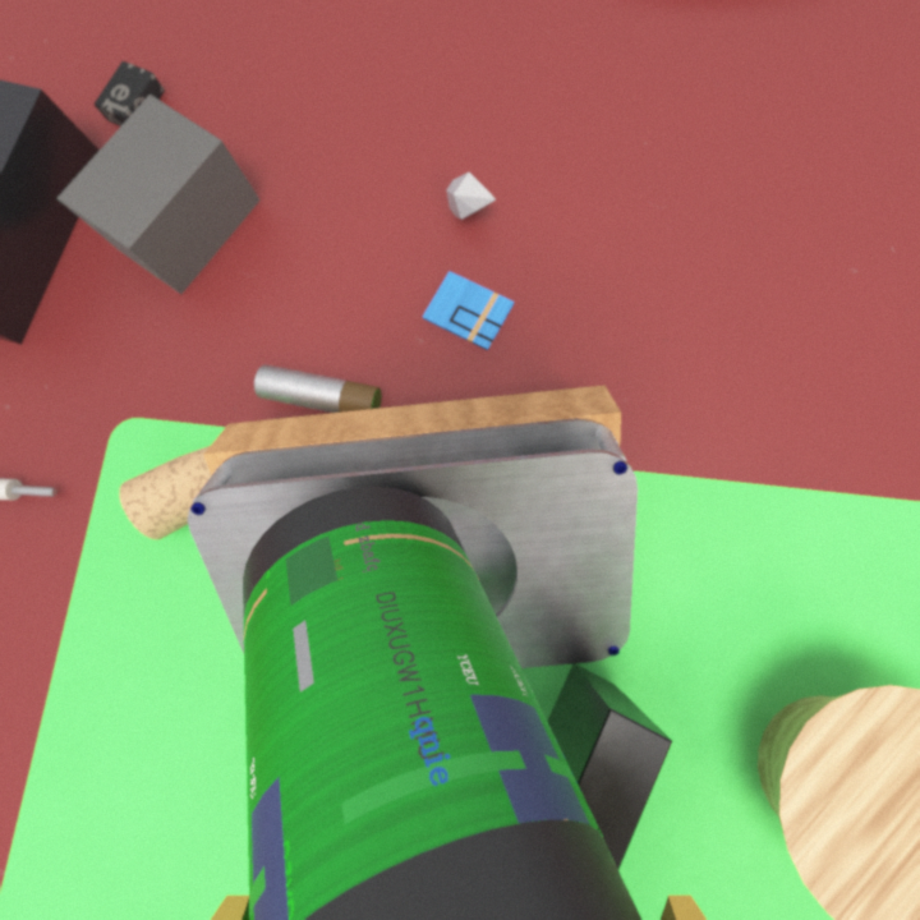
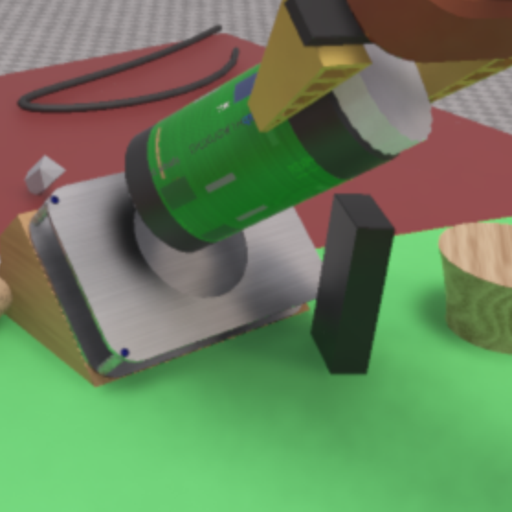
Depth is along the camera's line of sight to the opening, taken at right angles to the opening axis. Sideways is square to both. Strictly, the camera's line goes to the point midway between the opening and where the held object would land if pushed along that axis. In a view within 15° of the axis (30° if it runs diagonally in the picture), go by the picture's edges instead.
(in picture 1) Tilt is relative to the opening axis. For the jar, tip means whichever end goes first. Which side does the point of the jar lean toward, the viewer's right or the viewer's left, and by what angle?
The viewer's left, 19°
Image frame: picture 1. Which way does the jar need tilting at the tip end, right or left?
Right
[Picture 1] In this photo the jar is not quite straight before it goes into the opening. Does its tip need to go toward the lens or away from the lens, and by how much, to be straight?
Away from the lens, 2°
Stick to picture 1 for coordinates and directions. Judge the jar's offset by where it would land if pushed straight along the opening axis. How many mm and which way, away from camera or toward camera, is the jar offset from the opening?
13.3 mm toward the camera.
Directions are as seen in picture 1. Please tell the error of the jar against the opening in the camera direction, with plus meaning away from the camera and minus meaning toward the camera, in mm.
-13.3 mm
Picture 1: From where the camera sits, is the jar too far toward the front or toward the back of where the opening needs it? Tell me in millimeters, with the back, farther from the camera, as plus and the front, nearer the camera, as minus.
-13.3 mm
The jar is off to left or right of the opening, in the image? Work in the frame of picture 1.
Left
